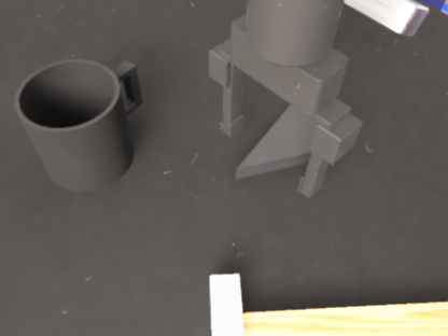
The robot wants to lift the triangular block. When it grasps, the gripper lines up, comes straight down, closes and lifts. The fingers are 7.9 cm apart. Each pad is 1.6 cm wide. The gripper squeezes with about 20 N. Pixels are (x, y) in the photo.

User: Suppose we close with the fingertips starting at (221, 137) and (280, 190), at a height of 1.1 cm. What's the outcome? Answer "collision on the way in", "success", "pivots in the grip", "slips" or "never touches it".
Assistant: success
